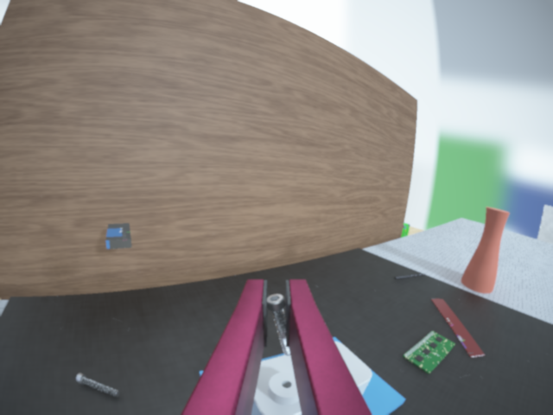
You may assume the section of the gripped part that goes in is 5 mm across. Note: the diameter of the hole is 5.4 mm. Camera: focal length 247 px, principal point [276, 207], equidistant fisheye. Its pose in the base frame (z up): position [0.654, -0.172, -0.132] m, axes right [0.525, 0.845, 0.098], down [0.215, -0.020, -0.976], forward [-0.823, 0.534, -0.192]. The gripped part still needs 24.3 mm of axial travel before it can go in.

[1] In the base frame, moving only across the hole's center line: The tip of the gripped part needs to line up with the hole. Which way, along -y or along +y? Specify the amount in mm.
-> 0.9 mm +y

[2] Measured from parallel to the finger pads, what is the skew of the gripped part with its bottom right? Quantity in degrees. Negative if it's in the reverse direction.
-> 12

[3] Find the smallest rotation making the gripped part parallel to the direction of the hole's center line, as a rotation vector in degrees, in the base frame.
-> [-15, 9, 0]

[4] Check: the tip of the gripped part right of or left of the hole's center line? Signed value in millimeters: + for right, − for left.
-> -2.1

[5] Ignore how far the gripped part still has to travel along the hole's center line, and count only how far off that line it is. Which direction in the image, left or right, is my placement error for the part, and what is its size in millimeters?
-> Left, 2.1 mm

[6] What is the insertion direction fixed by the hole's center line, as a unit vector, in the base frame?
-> [0.00, 0.00, -1.00]

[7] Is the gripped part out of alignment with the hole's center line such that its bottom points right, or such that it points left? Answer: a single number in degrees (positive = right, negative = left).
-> 17

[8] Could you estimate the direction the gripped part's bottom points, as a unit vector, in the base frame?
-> [0.16, 0.25, -0.95]

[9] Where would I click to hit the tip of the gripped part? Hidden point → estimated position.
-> [288, 352]

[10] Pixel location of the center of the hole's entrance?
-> [286, 384]

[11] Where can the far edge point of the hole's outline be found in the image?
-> [287, 380]

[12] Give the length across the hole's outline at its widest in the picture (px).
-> 10

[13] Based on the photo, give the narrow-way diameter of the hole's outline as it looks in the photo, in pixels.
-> 7

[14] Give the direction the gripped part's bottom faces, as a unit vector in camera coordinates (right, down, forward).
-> [0.21, 0.96, 0.18]

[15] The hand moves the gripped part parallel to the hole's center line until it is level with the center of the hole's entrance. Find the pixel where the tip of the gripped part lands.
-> [283, 382]
